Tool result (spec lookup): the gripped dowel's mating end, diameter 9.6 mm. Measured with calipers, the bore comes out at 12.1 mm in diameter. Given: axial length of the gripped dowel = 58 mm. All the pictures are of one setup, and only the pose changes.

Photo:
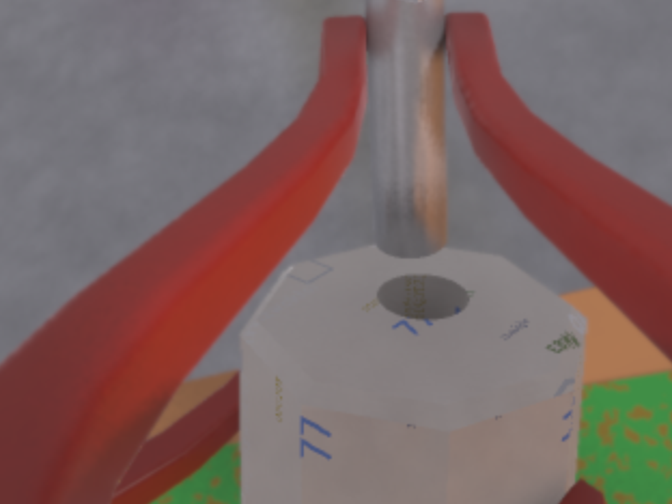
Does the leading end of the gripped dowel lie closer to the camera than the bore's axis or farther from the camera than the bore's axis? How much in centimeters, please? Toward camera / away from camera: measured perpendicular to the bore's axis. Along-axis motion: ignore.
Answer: closer, 0.02 cm
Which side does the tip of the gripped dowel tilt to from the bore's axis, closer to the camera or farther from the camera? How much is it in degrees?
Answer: farther, 6.3°
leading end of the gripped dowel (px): [410, 238]
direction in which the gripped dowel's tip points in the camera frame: [0.04, 0.92, 0.38]
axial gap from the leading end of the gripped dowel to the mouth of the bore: 0.85 cm

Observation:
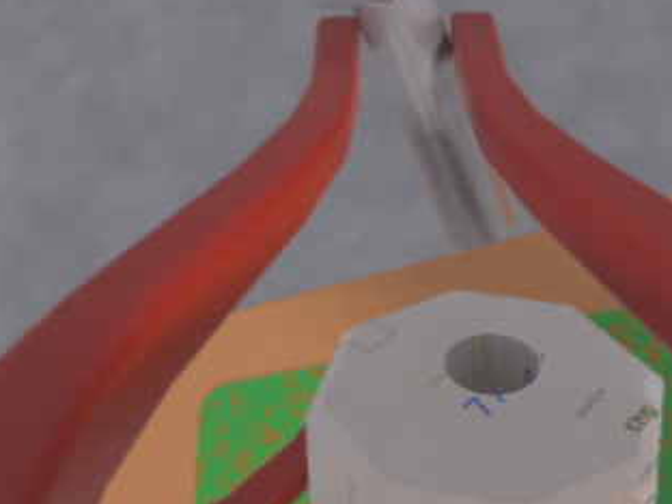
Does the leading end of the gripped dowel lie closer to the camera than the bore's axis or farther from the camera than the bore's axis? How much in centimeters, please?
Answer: farther, 0.89 cm
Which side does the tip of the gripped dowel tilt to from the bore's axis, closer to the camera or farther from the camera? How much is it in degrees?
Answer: farther, 2.3°
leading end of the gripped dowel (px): [480, 225]
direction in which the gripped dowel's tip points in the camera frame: [0.36, 0.86, 0.36]
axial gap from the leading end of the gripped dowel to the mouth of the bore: 1.48 cm

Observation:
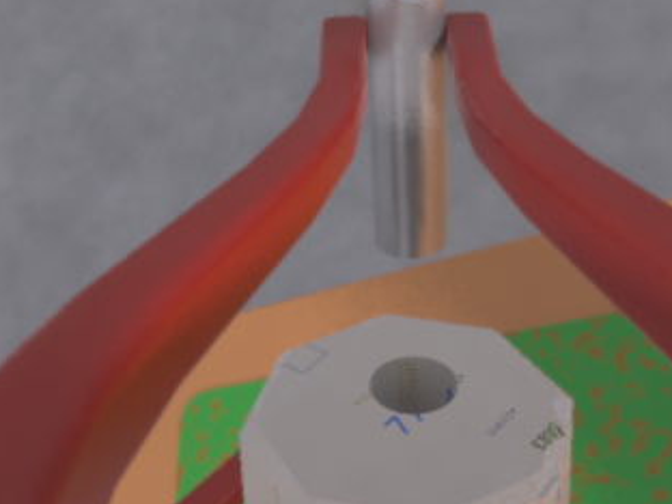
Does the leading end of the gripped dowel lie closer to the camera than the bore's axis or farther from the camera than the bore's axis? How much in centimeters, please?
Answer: 0.00 cm
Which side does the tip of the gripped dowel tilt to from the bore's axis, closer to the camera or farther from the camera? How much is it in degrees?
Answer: 0.0°
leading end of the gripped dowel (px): [410, 238]
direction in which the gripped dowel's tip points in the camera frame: [0.04, 0.92, 0.38]
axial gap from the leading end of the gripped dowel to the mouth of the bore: 2.35 cm

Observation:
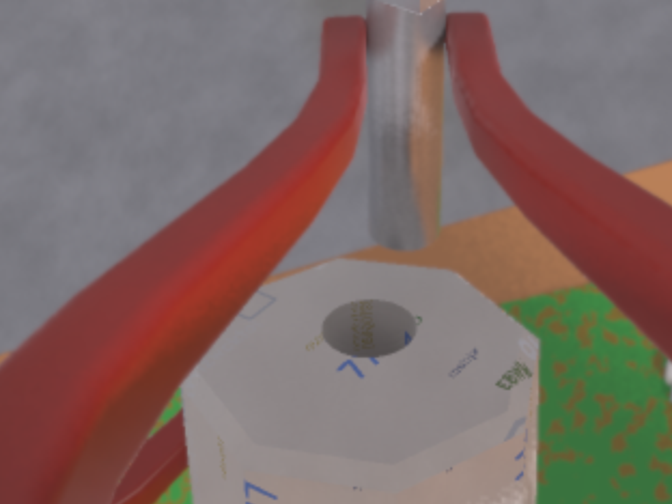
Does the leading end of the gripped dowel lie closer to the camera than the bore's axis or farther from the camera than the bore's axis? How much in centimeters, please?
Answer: farther, 0.98 cm
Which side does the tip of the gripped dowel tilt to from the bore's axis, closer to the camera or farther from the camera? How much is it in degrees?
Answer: farther, 5.1°
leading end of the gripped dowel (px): [404, 228]
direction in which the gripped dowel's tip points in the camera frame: [0.02, 0.88, 0.47]
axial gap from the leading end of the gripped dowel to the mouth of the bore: 0.85 cm

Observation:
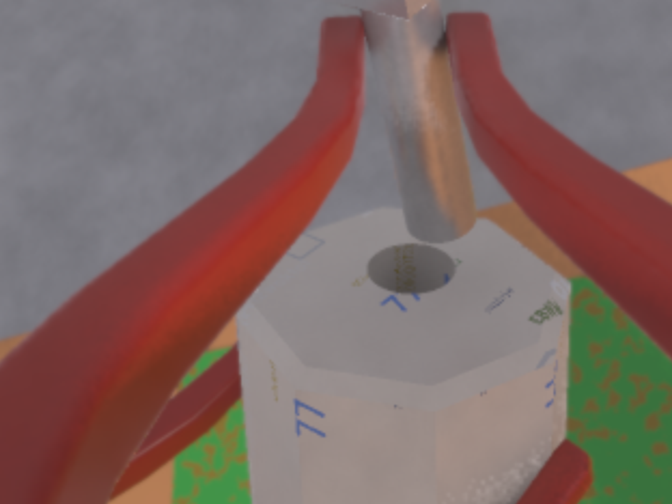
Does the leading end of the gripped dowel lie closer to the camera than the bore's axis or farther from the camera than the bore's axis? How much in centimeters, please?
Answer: closer, 0.16 cm
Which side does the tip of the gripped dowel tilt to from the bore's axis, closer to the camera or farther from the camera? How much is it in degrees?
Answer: farther, 8.5°
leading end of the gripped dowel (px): [441, 218]
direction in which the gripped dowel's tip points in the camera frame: [0.19, 0.84, 0.50]
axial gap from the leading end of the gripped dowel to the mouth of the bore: 0.87 cm

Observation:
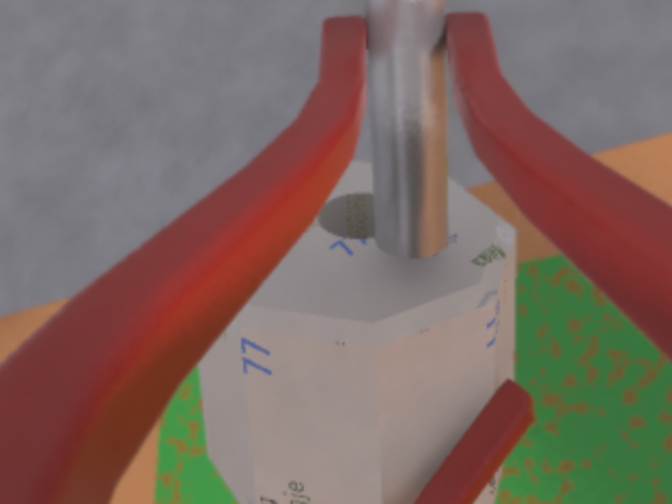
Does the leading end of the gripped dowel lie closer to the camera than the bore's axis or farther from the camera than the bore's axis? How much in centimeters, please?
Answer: closer, 1.19 cm
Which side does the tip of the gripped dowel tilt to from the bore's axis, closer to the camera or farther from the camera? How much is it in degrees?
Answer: closer, 0.4°
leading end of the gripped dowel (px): [411, 238]
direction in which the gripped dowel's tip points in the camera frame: [0.05, 0.92, 0.38]
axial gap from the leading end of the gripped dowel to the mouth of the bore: 0.37 cm

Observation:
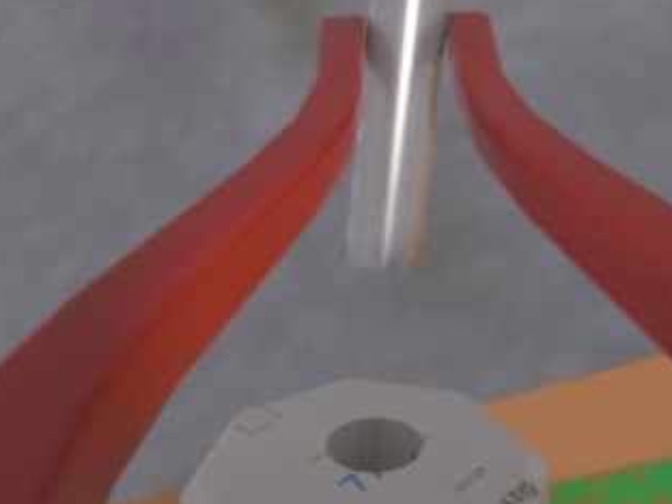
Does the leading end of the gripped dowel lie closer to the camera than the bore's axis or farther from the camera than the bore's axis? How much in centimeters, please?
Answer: farther, 0.27 cm
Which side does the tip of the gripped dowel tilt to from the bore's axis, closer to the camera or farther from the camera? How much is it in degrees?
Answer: closer, 9.2°
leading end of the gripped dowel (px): [381, 260]
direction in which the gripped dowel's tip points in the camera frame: [-0.10, 0.99, 0.08]
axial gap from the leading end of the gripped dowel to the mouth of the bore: 2.36 cm

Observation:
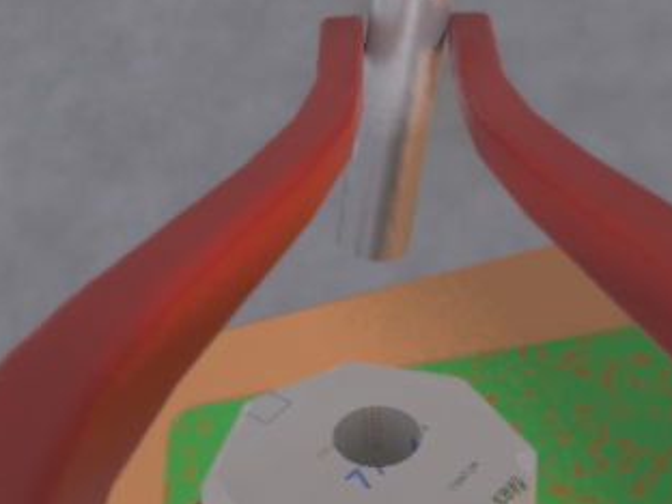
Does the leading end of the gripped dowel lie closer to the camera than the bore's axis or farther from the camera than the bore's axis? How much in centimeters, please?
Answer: farther, 0.17 cm
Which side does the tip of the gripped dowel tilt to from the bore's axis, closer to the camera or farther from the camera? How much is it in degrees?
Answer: closer, 3.4°
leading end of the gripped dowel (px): [371, 242]
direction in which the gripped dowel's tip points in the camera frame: [-0.13, 0.94, 0.33]
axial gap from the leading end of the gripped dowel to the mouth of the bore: 2.98 cm
